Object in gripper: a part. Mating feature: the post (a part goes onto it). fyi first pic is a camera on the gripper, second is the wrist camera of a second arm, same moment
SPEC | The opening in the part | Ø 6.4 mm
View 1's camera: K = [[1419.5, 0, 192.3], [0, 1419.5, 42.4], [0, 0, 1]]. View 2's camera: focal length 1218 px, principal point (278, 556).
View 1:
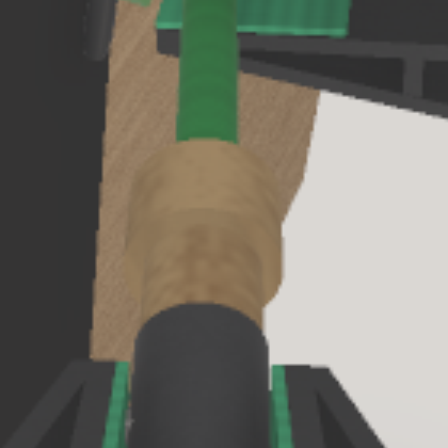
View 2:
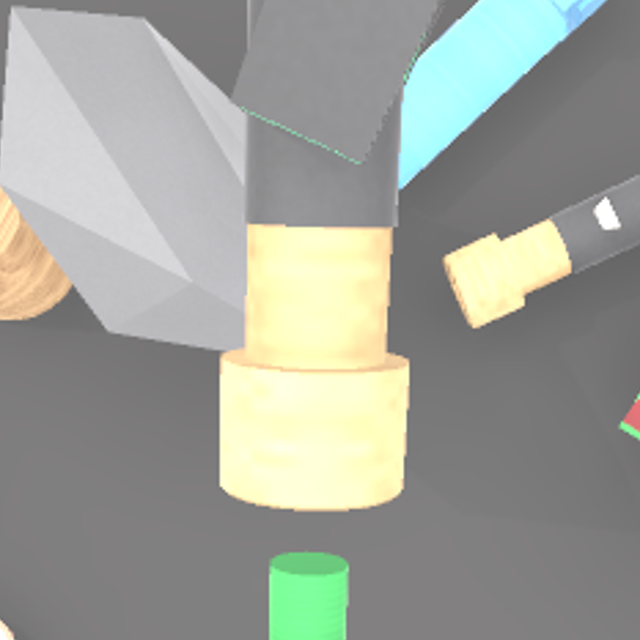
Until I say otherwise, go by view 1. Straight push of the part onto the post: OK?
Yes. It's lined up and straight, so slide it straight on.
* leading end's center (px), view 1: (205, 196)
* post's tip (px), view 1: (206, 154)
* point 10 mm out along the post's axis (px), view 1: (204, 226)
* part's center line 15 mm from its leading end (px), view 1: (202, 315)
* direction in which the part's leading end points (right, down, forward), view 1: [0.02, -0.55, 0.83]
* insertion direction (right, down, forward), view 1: [0.02, -0.56, 0.83]
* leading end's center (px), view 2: (310, 487)
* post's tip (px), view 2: (309, 563)
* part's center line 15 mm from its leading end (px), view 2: (317, 281)
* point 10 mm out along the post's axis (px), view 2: (313, 434)
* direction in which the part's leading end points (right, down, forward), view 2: [-0.03, 0.95, 0.30]
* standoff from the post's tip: 6.0 mm
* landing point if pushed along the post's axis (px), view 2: (308, 563)
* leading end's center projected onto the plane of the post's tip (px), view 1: (206, 155)
